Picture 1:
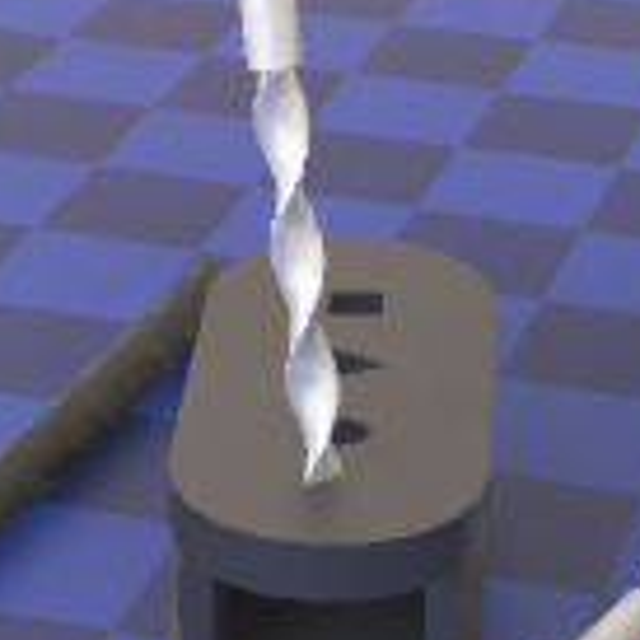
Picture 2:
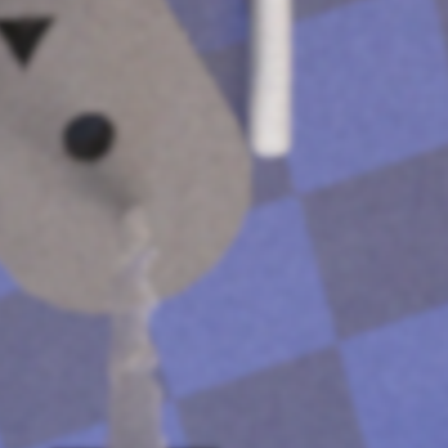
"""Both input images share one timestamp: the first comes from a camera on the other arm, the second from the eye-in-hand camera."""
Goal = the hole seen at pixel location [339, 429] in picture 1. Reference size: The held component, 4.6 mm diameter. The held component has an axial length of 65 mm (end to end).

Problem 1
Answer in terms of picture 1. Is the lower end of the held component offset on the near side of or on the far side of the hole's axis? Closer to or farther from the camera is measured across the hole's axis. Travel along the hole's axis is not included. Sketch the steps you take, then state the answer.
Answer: Picture 1: leading end at (322, 475), hole at (339, 429)
Picture 2: leading end at (134, 224), hole at (89, 138)
Let g be the gap along the axis, d the offset away from picture 1's camera, and s the offset to the right in picture 1
s ≈ -1.4 mm
In picture 1 it looks -4.0 mm out along the axis: 0.89 g + 0.46 d = -4.0
In picture 2 it looks 9.9 mm out along the axis: 0.44 g - 0.88 d - 0.2 s = 9.9
Solving: g = 0.9 mm, d = -10.5 mm
=> near side
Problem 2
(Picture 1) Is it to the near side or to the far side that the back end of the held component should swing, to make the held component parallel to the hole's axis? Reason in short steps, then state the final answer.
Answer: If it were straight, the held component would be seen about 61° from end-on
It's seen about 71° from end-on
Its back end leans 71 - 61 = 10° to the far side, so its leading end points to the near side
=> near side
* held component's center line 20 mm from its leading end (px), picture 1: (296, 253)
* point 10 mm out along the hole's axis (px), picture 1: (341, 328)
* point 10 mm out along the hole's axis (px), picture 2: (106, 181)
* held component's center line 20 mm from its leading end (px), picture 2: (134, 310)
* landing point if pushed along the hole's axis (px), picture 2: (132, 220)
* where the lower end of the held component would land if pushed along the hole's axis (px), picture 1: (322, 485)
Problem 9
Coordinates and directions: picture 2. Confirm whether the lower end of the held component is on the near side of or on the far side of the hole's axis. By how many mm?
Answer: 10.5 mm to the far side
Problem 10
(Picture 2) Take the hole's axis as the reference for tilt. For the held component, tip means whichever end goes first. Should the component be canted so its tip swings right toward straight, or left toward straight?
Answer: Left
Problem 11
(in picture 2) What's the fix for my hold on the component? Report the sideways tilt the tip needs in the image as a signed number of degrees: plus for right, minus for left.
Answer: -9°
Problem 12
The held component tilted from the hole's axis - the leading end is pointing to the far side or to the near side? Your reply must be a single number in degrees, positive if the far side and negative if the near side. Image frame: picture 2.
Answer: 7
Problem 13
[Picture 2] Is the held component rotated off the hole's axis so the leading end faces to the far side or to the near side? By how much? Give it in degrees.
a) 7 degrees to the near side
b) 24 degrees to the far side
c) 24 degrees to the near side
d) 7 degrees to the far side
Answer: d
